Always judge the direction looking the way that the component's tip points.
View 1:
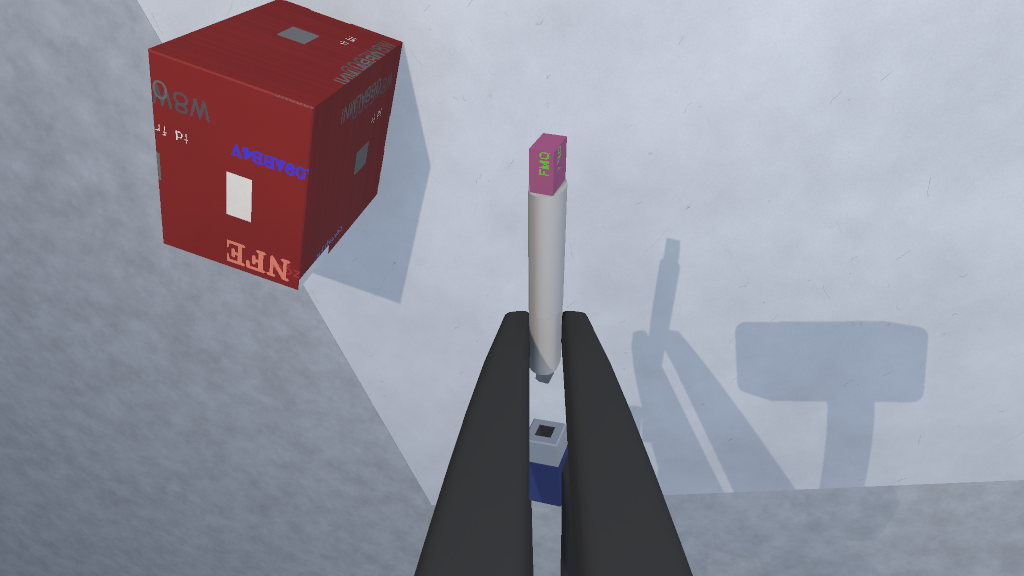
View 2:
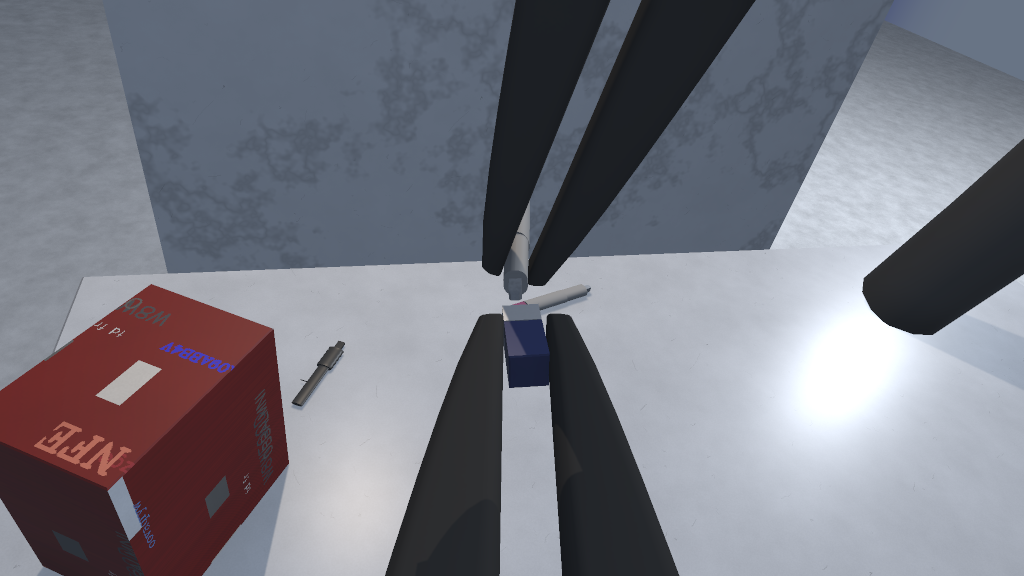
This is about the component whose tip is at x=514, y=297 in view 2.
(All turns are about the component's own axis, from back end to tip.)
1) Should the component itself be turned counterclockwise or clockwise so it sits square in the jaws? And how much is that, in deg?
Counterclockwise, 21°
